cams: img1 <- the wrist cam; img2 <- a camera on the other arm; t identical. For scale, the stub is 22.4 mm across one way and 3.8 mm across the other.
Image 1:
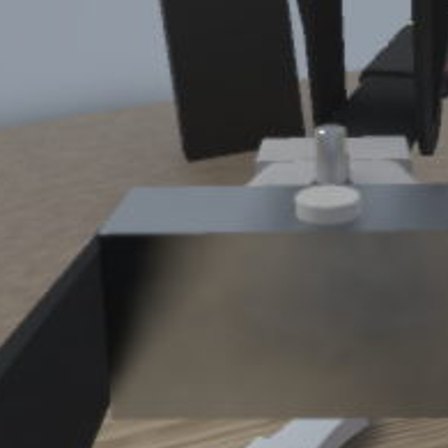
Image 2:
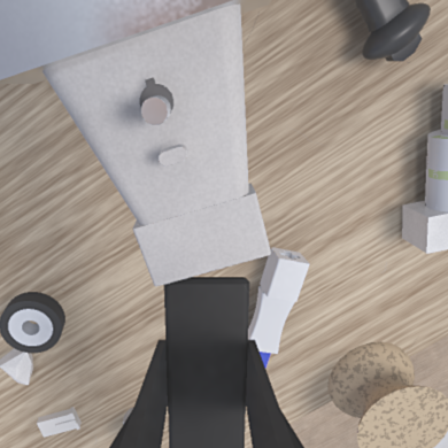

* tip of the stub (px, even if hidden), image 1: (347, 163)
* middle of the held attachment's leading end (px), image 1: (334, 162)
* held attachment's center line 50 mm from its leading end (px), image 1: (331, 262)
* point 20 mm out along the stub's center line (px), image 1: (317, 203)
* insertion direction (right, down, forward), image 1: [0.31, -0.29, 0.91]
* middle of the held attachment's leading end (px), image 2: (211, 263)
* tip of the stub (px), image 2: (206, 278)
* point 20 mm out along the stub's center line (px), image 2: (206, 200)
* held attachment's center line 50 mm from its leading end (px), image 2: (144, 49)
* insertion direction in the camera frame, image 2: [0.00, 0.95, 0.32]
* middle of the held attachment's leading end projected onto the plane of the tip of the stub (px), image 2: (211, 280)
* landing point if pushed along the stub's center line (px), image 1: (341, 154)
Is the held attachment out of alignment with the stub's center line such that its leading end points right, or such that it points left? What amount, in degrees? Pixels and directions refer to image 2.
right, 16°
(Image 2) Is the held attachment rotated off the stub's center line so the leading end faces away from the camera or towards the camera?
away
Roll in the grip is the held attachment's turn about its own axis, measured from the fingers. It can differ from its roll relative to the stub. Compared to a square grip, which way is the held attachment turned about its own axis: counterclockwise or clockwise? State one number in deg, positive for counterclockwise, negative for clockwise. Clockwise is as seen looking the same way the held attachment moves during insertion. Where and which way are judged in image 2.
0
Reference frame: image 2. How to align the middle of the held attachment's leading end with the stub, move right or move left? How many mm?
left, 1 mm
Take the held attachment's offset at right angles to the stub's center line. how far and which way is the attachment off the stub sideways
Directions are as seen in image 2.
1 mm right
